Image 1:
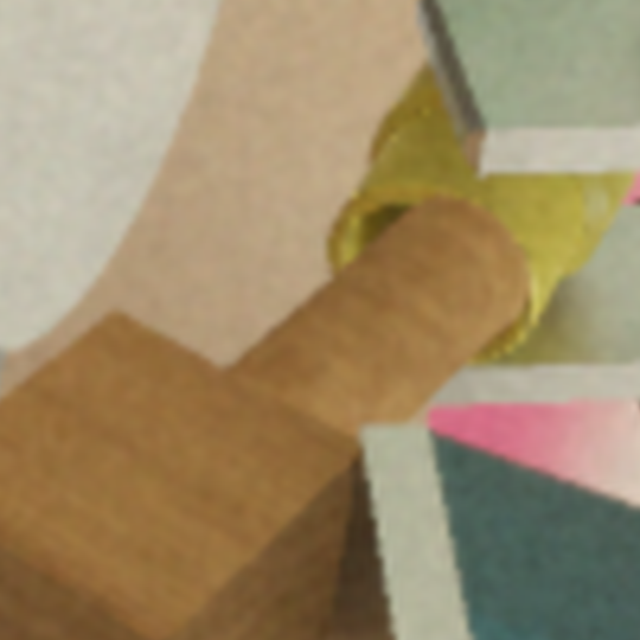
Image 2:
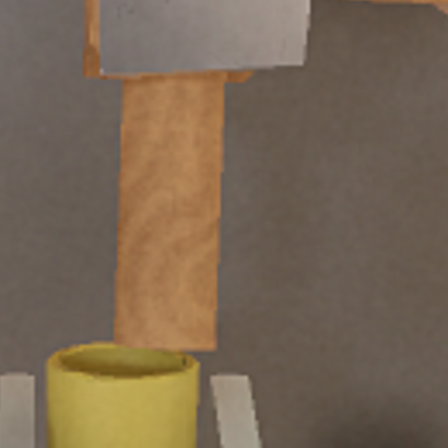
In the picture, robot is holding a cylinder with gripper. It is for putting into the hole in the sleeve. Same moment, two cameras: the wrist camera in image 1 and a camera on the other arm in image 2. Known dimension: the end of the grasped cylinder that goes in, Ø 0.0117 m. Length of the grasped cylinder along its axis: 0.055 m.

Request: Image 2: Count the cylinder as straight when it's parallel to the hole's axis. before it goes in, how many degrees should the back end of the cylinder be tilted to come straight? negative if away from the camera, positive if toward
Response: +11°
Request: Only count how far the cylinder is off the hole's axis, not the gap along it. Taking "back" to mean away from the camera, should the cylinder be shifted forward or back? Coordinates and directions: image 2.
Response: back
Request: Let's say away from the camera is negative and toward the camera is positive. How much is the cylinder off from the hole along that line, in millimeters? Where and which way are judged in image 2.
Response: +2.6 mm
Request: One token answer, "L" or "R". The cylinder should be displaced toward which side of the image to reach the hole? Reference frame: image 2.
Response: L
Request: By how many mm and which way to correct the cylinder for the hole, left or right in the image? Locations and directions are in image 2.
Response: 4.9 mm left
